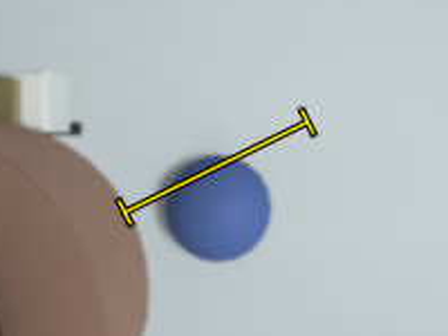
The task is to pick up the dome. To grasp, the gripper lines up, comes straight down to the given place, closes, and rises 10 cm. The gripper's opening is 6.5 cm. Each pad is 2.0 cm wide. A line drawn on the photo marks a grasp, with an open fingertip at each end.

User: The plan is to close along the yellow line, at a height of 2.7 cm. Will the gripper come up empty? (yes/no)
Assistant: yes
